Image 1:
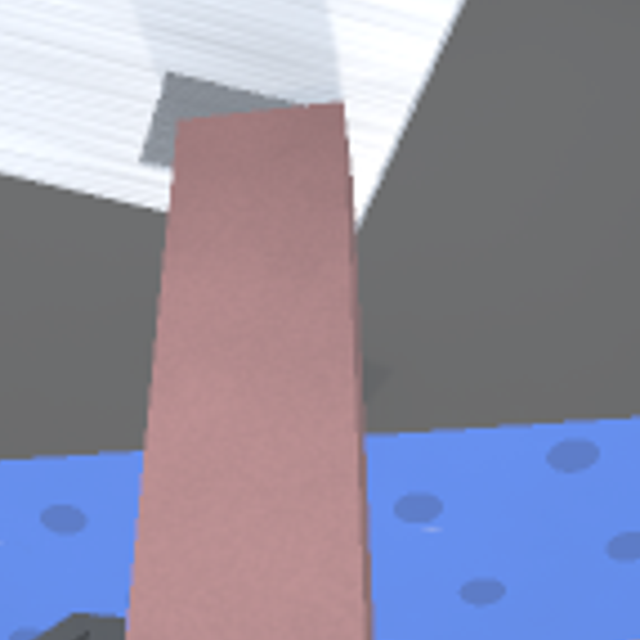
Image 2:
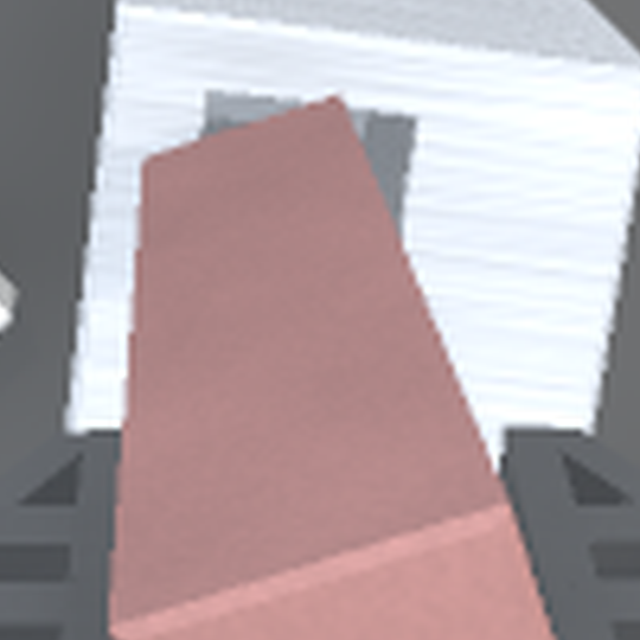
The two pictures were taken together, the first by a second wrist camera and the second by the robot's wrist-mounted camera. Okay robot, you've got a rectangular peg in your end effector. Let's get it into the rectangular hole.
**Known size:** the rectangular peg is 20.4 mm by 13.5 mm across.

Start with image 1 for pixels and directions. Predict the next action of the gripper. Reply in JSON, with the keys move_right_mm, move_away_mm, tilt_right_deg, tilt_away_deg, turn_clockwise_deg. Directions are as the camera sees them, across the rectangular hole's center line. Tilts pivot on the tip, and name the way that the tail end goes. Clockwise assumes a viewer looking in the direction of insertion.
{"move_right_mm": -4.2, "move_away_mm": 0.0, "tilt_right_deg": 2, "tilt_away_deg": -2, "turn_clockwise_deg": 25}
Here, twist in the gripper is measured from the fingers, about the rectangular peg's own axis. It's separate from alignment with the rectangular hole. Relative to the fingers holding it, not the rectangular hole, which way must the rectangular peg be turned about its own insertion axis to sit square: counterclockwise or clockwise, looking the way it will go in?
Clockwise
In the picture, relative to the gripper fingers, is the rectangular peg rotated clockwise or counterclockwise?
It's rotated counterclockwise.
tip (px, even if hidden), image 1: [267, 150]
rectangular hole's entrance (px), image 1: [233, 138]
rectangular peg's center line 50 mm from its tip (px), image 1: [259, 465]
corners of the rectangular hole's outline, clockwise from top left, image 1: [168, 73], [330, 113], [294, 199], [141, 162]
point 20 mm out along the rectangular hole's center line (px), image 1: [233, 240]
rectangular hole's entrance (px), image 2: [302, 173]
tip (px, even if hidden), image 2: [262, 187]
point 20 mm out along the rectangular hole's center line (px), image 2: [312, 236]
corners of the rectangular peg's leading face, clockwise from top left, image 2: [152, 160], [334, 101], [371, 214], [190, 272]
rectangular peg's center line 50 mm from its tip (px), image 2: [292, 358]
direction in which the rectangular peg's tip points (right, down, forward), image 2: [-0.01, -0.15, 0.99]
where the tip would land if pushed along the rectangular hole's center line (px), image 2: [261, 179]
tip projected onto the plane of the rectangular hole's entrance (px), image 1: [266, 138]
